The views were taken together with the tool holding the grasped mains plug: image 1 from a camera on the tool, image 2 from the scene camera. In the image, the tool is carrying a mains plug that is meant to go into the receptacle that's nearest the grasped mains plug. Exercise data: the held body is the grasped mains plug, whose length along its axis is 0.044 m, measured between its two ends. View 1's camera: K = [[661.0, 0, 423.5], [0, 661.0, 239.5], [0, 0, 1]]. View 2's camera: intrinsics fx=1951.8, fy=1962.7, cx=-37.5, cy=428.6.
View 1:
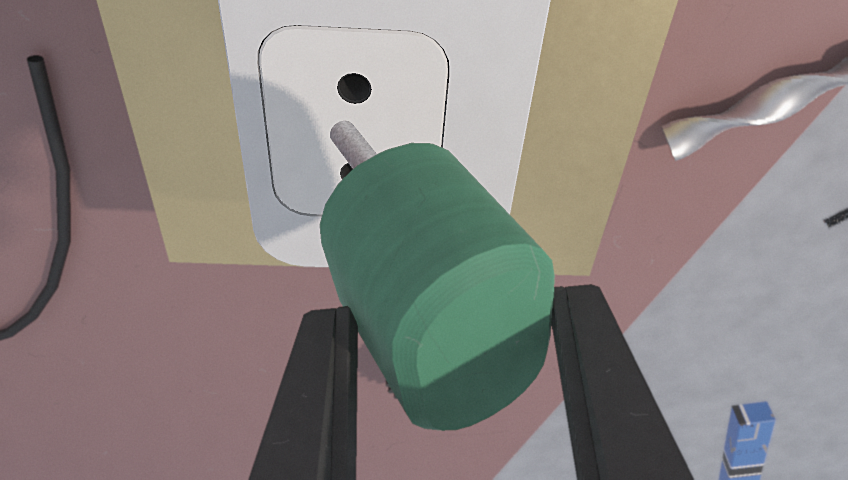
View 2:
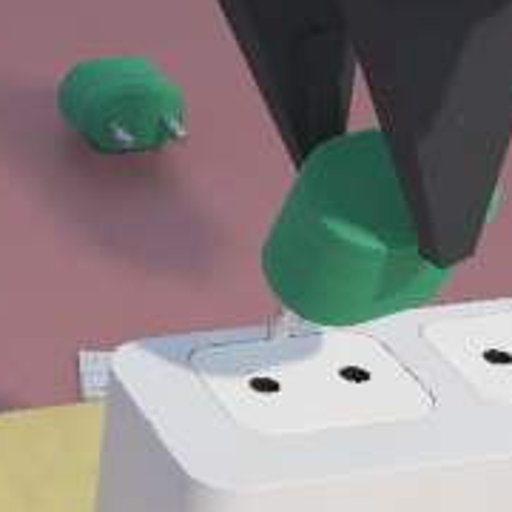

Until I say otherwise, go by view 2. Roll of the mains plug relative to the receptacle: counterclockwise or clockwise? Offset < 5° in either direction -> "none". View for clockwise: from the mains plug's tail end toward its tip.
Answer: Counterclockwise

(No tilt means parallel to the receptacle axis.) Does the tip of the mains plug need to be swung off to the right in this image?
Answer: Yes.

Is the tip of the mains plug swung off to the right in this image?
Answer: No.

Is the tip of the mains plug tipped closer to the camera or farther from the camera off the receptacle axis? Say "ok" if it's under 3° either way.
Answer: Farther

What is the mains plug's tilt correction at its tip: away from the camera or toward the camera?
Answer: The tip needs 24.4° toward the camera.
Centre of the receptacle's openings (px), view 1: [355, 133]
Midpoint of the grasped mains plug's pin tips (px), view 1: [351, 174]
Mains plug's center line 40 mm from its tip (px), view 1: [470, 334]
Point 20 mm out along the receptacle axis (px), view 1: [347, 200]
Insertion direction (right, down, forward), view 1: [-0.01, -0.67, 0.74]
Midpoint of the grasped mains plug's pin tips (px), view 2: [319, 321]
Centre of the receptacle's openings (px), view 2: [310, 379]
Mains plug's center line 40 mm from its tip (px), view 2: [397, 190]
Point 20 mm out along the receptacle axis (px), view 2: [325, 286]
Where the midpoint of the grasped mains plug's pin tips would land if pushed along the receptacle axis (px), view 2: [310, 380]
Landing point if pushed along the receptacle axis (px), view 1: [356, 133]
